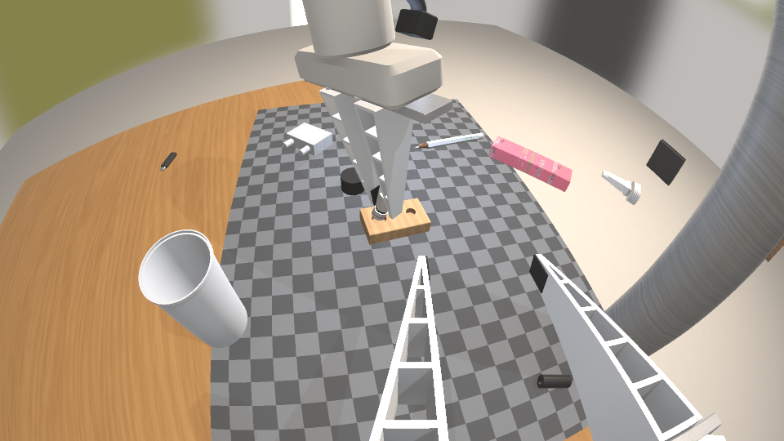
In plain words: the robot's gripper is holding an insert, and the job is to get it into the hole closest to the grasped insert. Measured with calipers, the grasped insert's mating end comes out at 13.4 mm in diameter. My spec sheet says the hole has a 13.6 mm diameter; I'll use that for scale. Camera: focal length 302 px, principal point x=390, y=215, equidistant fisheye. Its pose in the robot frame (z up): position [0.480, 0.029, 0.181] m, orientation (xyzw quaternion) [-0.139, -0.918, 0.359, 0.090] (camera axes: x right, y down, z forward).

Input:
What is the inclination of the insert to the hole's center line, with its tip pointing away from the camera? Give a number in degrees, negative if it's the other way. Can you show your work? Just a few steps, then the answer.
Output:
Tip at x=378, y=215
10 mm back along its center line: x=381, y=208
If it were straight, that would be at x=378, y=207
The difference has a component of 0.1 px nearer to the camera
At about 0.79 px/mm, that's 0.1 / 0.79 = 0.1 mm
Its rear end leans asin(0.1 / 10) = 1° that way, so its tip points further from the camera
=> 1
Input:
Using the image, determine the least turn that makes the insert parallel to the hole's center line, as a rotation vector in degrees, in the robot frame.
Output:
[7, 17, 0]
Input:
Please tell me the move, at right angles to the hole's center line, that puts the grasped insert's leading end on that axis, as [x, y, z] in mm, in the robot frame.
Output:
[-0.8, 0.6, 0.0]
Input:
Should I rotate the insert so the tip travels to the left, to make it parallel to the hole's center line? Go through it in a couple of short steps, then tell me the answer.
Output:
Tip at x=378, y=215
10 mm back along its center line: x=381, y=208
If it were straight, that would be at x=378, y=207
The difference has a component of 3.5 px to the right
At about 1.11 px/mm, that's 3.5 / 1.11 = 3.2 mm
Its rear end leans asin(3.2 / 10) = 19° that way, so its tip points to the left
=> no
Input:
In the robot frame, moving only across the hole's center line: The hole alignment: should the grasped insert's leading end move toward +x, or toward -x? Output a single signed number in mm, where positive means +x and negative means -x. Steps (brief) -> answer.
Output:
Move to the right ≈ 1.0 mm, along [-0.94, 0.33, 0.00]
Move further from the camera ≈ -0.3 mm, along [-0.33, -0.94, 0.00]
x: 1.0 × -0.94 + -0.3 × -0.33 = -0.8 mm
=> -0.8
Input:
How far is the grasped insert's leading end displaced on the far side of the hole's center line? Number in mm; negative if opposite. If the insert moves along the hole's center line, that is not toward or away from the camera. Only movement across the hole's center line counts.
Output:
0.3
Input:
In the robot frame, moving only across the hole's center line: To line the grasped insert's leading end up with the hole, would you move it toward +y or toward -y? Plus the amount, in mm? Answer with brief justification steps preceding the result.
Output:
Move to the right ≈ 1.0 mm, along [-0.94, 0.33, 0.00]
Move further from the camera ≈ -0.3 mm, along [-0.33, -0.94, 0.00]
y: 1.0 × 0.33 + -0.3 × -0.94 = 0.6 mm
=> +y, 0.6 mm
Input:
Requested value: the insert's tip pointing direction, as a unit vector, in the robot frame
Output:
[0.29, -0.11, -0.95]
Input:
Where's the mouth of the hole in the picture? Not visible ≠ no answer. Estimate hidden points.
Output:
x=378, y=218
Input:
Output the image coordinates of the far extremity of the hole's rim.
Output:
x=379, y=212
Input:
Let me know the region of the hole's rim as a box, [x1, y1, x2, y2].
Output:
[371, 213, 386, 223]
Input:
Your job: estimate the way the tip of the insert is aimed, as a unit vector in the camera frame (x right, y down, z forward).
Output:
[-0.38, 0.63, 0.68]
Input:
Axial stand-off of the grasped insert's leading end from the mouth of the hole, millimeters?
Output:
3.5 mm
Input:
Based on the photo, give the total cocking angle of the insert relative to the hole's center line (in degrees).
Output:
18 degrees
